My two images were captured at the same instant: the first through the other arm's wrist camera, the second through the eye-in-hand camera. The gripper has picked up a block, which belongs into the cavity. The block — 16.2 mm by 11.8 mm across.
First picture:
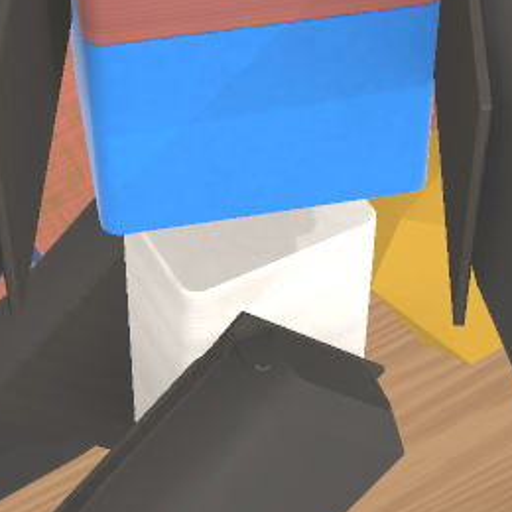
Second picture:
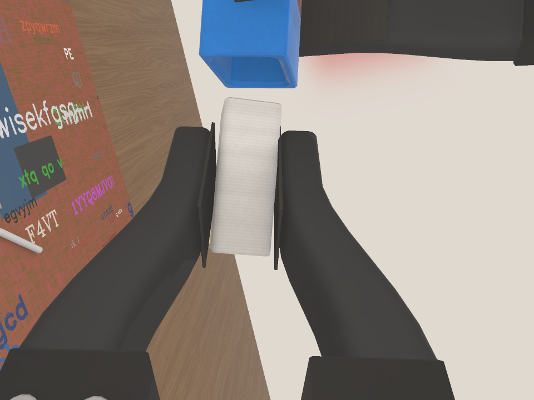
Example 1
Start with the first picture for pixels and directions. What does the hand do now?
Twist the block 18.1° anticlockwise, as seen from its tail end. Then guide it straight in.
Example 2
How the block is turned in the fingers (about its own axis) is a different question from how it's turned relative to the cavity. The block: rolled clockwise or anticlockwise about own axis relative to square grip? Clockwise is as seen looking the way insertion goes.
Clockwise
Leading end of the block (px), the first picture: (249, 206)
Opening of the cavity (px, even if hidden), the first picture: (244, 128)
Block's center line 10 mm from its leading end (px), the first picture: (247, 294)
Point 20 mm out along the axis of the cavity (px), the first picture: (247, 314)
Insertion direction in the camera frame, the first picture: [0.02, -0.75, -0.66]
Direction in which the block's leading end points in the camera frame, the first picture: [0.04, -0.74, -0.67]
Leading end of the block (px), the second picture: (250, 109)
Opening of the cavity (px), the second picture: (252, 73)
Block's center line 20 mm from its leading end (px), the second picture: (242, 200)
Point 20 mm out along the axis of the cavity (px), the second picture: (246, 164)
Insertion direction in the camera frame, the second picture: [0.06, -1.00, 0.06]
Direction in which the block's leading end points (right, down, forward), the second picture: [0.08, -0.99, 0.07]
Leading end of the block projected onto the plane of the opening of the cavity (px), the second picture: (252, 73)
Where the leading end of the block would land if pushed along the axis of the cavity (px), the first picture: (248, 127)
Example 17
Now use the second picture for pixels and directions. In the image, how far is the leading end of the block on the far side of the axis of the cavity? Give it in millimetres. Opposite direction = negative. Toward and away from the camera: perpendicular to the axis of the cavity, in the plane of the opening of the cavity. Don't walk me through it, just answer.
0
